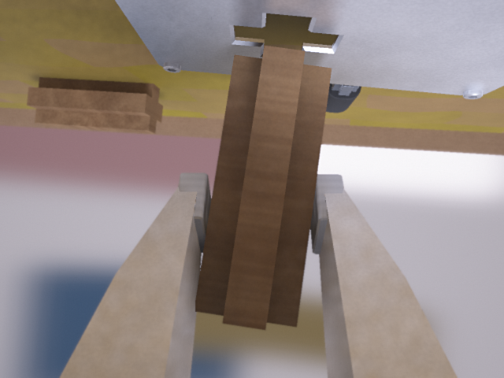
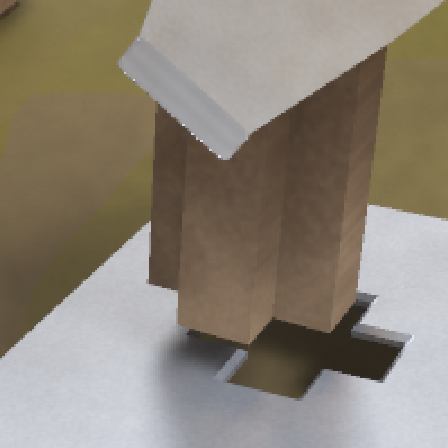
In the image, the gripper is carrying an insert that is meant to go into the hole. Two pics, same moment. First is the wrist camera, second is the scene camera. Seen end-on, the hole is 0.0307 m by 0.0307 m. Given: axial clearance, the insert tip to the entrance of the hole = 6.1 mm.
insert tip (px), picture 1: [281, 68]
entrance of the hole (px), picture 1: [284, 40]
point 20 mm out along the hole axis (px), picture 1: [278, 105]
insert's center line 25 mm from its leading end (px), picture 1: [270, 144]
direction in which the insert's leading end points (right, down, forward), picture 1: [0.15, -0.99, 0.09]
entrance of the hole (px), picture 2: [300, 335]
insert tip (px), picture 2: [252, 291]
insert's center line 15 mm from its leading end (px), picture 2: [259, 204]
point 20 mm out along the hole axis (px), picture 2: [301, 221]
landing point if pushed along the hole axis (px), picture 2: [252, 325]
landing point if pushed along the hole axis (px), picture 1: [283, 49]
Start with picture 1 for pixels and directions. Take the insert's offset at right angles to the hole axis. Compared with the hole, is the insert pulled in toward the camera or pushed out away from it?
Pushed out
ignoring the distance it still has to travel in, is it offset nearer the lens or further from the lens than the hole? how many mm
further from the lens, 8.0 mm
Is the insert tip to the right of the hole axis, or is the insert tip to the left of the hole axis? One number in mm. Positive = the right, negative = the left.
-0.1
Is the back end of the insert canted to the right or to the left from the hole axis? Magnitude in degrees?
3° left
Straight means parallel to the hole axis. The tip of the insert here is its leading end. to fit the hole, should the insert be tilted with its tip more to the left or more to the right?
left
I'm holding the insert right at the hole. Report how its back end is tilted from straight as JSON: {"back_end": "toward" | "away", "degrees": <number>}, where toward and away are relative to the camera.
{"back_end": "toward", "degrees": 4}
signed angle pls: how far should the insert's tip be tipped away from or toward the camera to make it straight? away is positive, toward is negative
-4°
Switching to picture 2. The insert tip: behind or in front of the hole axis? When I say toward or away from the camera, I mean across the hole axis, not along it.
behind
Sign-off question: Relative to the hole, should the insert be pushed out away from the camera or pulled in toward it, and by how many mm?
In toward the camera, 3.0 mm
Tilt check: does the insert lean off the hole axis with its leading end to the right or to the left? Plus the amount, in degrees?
5° left
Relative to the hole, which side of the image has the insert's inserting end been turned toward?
Left
